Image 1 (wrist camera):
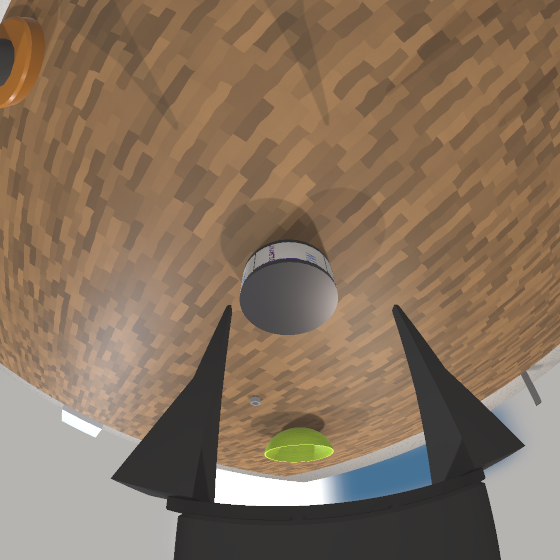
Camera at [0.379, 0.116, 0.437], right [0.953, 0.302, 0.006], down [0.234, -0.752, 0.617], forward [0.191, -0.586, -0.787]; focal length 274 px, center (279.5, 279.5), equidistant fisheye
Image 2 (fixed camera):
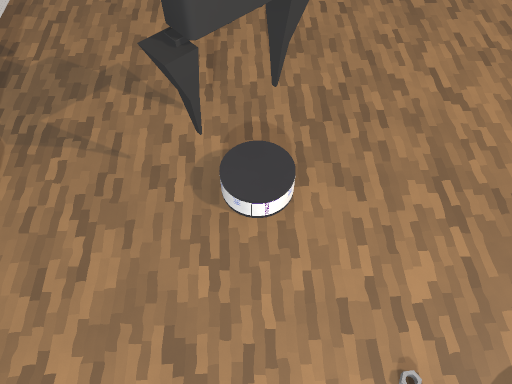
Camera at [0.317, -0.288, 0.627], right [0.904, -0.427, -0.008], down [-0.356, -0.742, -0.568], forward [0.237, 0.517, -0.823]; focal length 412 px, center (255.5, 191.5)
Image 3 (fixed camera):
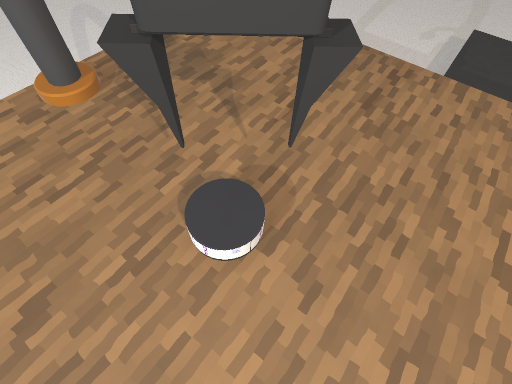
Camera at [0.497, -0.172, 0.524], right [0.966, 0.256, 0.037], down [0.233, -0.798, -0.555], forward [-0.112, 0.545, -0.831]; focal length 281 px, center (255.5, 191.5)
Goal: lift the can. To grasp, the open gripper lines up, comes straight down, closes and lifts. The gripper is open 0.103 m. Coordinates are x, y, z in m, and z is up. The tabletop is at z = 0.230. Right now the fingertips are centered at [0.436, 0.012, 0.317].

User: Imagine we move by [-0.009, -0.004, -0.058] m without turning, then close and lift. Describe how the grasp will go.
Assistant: A finger catches its edge, and pushes it aside.
